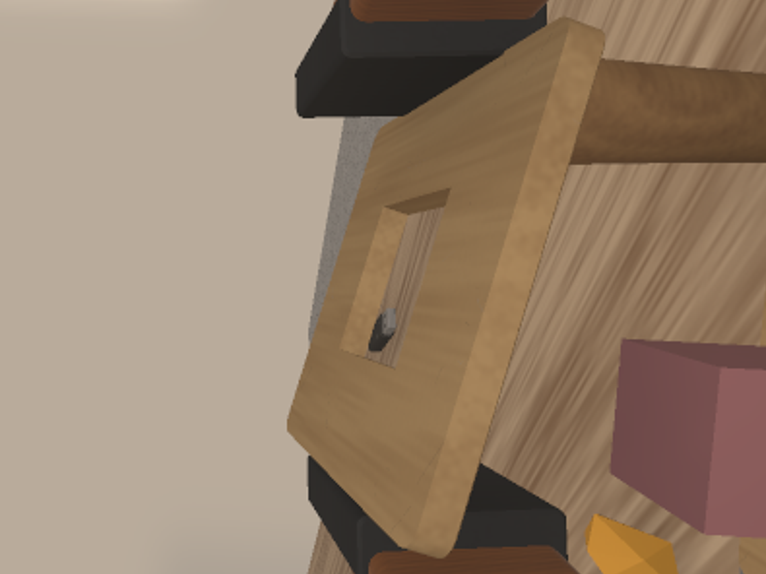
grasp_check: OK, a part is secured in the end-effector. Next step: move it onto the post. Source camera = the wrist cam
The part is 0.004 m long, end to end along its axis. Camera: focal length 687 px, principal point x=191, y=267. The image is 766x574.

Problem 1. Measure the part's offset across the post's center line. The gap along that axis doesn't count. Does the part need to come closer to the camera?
Yes.
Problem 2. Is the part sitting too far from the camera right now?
Yes
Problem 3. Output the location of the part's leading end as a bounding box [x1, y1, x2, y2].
[306, 21, 614, 569]
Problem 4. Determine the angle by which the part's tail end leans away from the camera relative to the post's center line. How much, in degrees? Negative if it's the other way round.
-8
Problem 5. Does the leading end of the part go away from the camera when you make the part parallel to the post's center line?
no
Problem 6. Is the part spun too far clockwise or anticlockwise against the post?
anticlockwise
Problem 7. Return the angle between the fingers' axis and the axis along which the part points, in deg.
87°
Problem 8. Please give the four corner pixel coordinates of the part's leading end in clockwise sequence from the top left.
x=399, y=136, x=614, y=21, x=449, y=569, x=306, y=435
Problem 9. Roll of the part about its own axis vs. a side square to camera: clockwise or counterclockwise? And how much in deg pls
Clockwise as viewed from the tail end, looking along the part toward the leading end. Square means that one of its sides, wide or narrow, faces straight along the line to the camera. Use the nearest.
counterclockwise, 6°
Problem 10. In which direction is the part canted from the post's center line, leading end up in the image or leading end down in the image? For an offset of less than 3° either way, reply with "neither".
down
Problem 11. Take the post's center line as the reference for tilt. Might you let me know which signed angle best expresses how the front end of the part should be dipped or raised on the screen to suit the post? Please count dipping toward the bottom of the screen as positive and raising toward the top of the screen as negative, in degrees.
-14°
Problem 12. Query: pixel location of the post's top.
x=658, y=426
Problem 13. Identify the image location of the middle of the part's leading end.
x=416, y=286
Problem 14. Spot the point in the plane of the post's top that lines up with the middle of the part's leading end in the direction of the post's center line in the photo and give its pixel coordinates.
x=554, y=293
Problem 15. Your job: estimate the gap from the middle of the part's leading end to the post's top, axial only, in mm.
19.6 mm
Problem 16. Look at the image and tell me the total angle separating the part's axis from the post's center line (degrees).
16°
